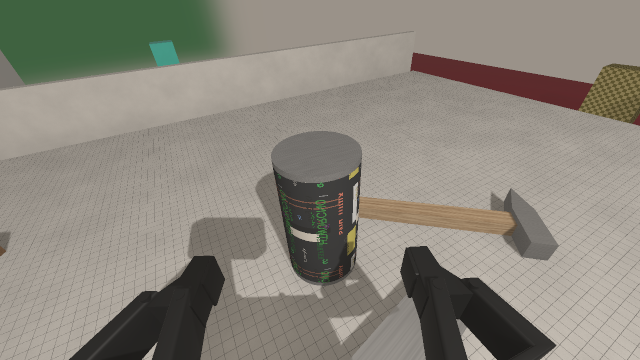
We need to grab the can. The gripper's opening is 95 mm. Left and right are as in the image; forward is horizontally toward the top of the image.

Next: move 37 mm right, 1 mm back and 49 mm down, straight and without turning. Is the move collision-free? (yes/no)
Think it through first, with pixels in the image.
Path of the gripper's tip: (310, 263) to (374, 311)
Height above the table: 101 mm to 51 mm
Nothing is in the way.
Answer: yes
